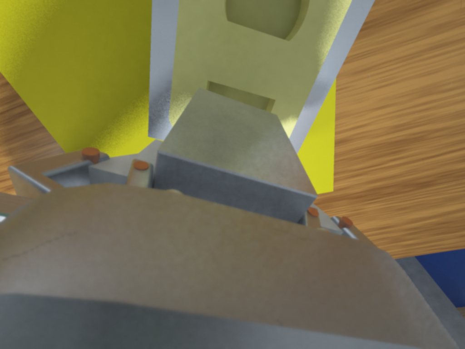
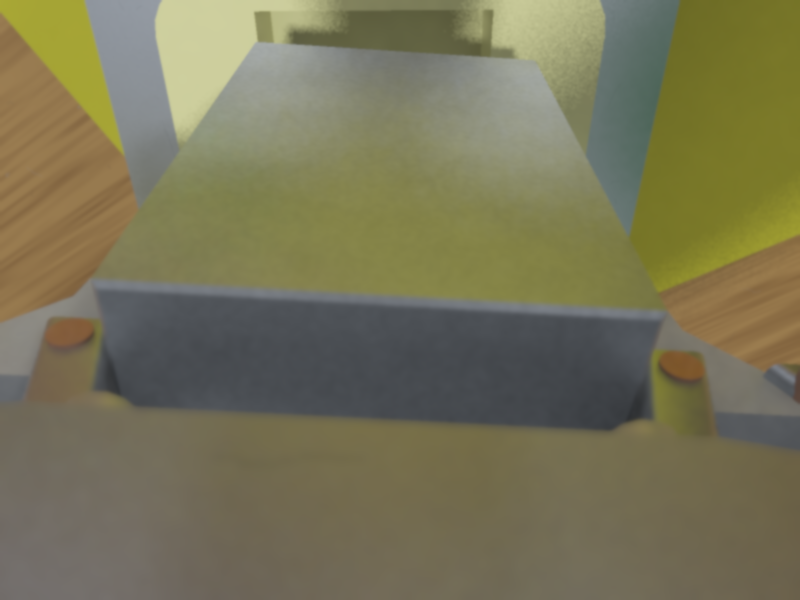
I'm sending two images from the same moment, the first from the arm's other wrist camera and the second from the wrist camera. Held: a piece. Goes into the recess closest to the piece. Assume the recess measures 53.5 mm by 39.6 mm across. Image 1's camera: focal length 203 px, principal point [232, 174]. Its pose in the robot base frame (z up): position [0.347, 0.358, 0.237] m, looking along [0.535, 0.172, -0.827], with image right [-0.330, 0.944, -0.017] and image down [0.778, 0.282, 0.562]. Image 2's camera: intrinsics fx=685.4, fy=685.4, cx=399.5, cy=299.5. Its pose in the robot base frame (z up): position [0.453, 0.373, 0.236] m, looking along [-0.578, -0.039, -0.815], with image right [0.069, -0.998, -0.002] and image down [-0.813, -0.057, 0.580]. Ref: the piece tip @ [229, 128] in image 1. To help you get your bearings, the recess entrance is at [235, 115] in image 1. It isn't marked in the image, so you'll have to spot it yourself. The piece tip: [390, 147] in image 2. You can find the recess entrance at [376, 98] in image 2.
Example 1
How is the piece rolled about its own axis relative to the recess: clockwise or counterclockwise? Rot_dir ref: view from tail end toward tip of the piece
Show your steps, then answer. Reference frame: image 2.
Across its tip, its midline runs from [264, 139] to [515, 154]
Matched to the recess, that would run from [265, 147] to [516, 146]
So it's rolled about 4° clockwise
Answer: Clockwise
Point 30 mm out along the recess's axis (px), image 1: [235, 129]
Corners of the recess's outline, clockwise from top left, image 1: [207, 80], [275, 99], [258, 144], [198, 129]
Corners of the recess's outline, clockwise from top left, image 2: [253, 11], [493, 9], [482, 173], [274, 174]
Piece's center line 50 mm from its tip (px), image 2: [383, 282]
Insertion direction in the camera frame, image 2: [0.00, -0.58, 0.81]
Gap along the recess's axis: 30.3 mm
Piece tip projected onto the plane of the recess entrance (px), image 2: [392, 96]
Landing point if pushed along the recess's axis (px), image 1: [230, 114]
